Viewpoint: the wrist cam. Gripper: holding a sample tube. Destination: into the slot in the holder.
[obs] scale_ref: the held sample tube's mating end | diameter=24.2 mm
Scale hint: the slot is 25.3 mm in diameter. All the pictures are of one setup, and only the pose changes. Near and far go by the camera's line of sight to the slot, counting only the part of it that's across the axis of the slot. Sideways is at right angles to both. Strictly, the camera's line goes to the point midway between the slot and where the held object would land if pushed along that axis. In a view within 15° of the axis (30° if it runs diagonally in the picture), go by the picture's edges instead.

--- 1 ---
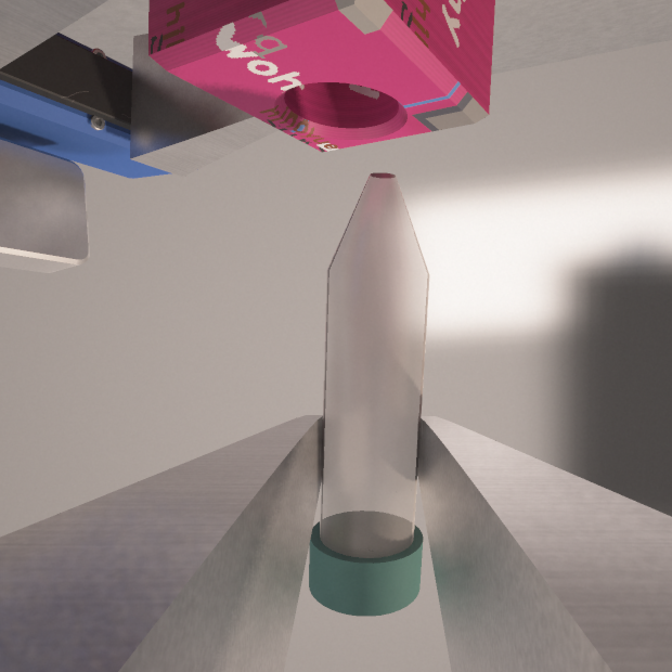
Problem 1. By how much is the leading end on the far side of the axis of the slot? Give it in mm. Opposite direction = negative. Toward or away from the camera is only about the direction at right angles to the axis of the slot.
2

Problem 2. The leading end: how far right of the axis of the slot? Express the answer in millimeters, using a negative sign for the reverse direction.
10
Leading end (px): [382, 175]
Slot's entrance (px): [341, 114]
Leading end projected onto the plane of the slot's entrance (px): [385, 121]
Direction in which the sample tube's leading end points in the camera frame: [0.05, -0.98, -0.17]

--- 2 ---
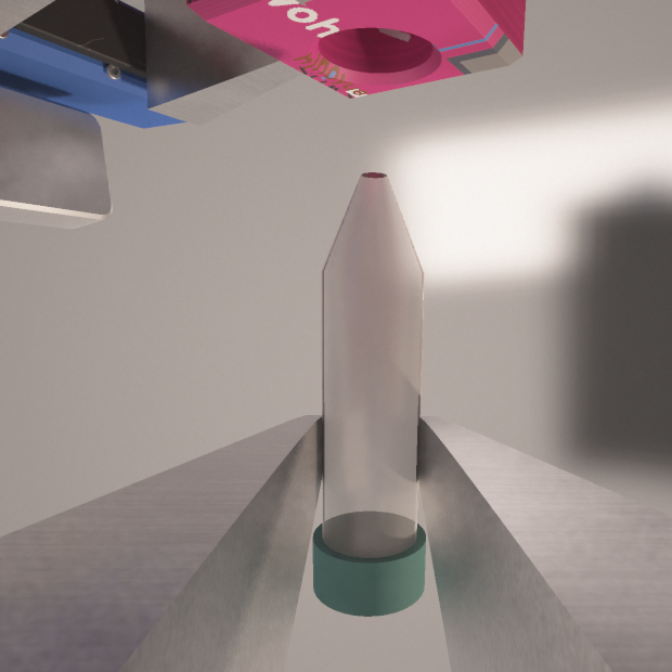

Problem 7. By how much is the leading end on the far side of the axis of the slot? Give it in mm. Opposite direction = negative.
0

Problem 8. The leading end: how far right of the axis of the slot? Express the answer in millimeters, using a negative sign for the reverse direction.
0
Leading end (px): [374, 175]
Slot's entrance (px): [375, 60]
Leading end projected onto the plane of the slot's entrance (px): [375, 60]
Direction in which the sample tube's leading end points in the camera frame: [0.02, -0.98, -0.17]

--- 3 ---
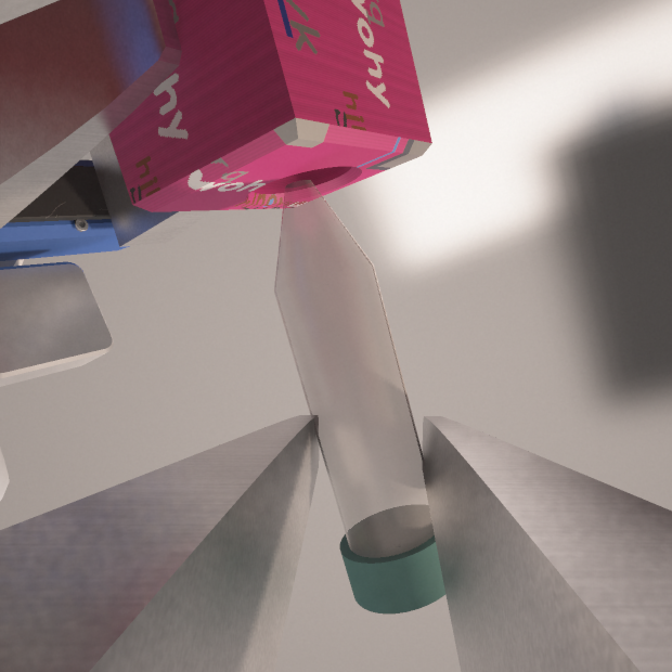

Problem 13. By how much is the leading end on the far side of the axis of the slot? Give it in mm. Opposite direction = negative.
-9

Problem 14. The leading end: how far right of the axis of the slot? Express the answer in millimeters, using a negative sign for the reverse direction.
-1
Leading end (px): [298, 184]
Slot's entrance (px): [304, 186]
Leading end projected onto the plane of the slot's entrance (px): [296, 179]
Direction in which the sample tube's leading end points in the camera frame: [-0.25, -0.95, -0.18]

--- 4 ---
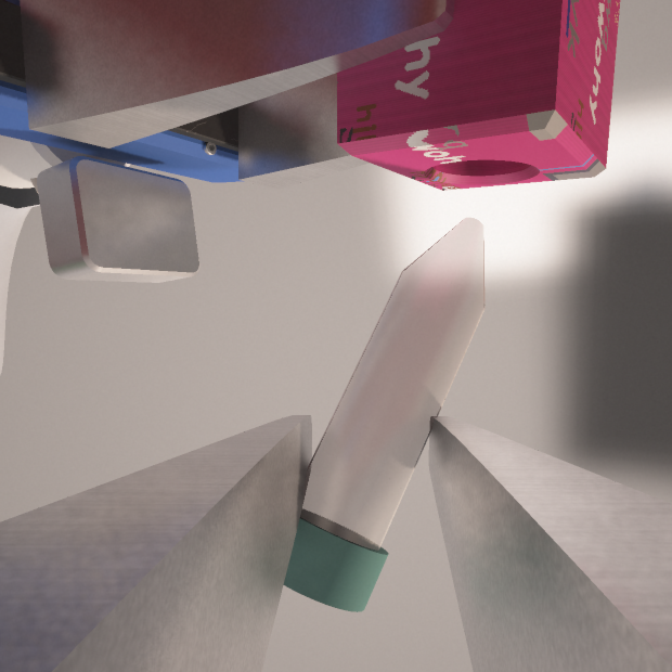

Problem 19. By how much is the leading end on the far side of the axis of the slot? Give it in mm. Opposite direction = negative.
6

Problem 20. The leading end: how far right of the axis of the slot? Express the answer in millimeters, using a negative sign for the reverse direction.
-1
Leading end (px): [473, 224]
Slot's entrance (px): [480, 173]
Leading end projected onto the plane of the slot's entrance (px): [475, 178]
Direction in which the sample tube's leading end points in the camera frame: [0.41, -0.89, 0.19]

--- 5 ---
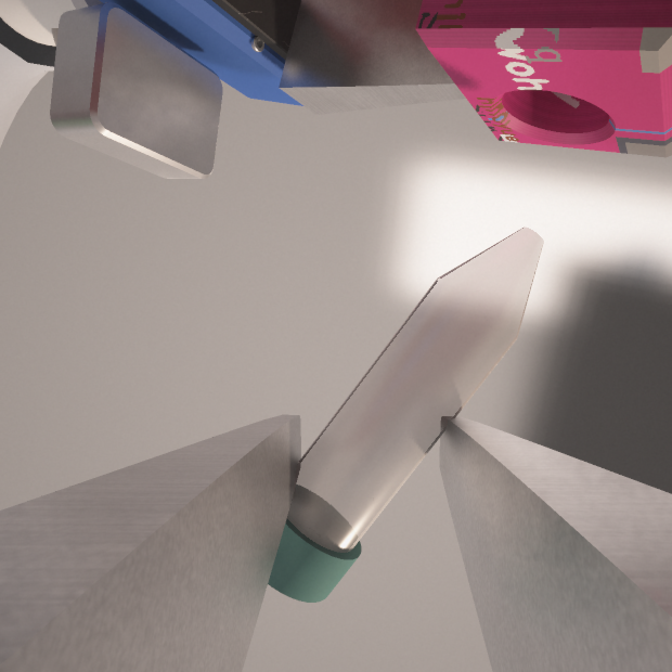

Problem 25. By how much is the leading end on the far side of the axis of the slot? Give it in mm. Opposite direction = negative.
-2

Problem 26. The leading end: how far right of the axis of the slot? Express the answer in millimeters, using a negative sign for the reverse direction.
4
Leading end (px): [533, 235]
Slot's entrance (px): [551, 119]
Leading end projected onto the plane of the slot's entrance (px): [569, 119]
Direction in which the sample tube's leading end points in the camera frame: [0.60, -0.79, -0.10]

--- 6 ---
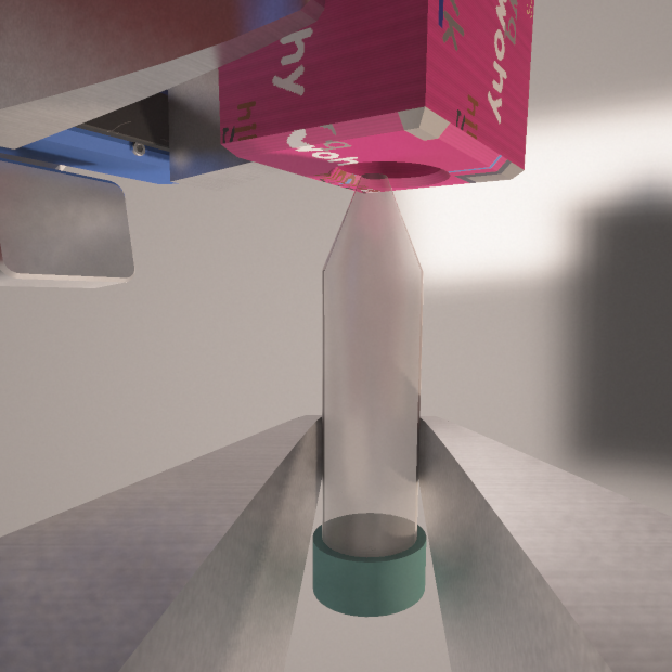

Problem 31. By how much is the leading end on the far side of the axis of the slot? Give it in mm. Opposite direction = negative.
-5

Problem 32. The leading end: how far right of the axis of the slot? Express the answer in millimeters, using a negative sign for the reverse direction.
-4
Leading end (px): [374, 176]
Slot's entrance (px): [389, 175]
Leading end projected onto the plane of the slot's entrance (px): [374, 171]
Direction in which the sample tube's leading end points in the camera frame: [0.02, -0.99, -0.14]

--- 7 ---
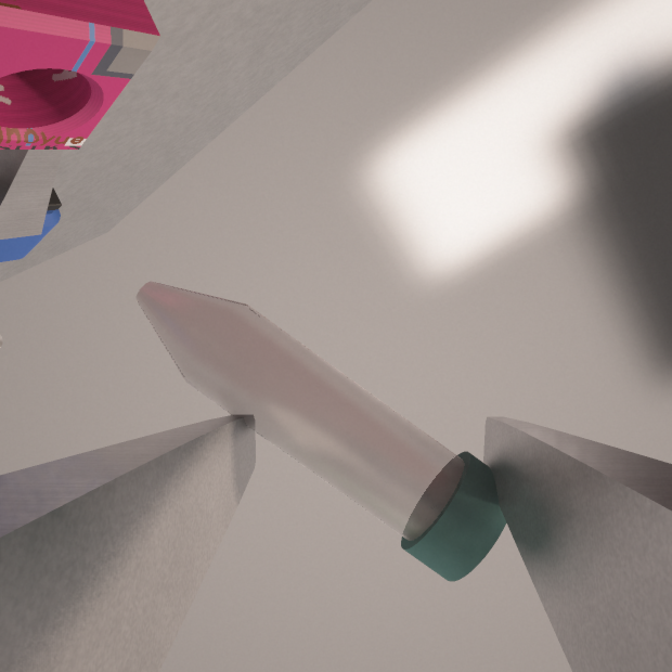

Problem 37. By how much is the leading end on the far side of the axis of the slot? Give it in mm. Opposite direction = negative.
-2

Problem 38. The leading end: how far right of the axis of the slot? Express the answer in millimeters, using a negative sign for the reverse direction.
3
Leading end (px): [145, 291]
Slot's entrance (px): [39, 107]
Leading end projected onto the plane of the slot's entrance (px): [48, 100]
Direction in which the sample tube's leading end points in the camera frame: [-0.81, -0.59, -0.04]

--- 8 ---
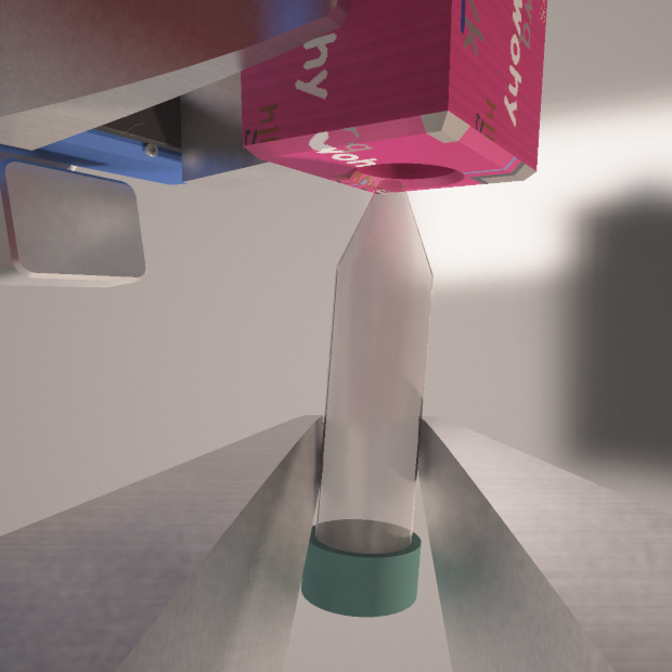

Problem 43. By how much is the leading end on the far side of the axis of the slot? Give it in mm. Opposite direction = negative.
0

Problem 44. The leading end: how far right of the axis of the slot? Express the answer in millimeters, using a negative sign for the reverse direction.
-3
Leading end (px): [391, 183]
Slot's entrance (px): [404, 177]
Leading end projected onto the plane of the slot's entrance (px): [392, 176]
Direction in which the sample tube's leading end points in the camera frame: [0.08, -1.00, -0.03]
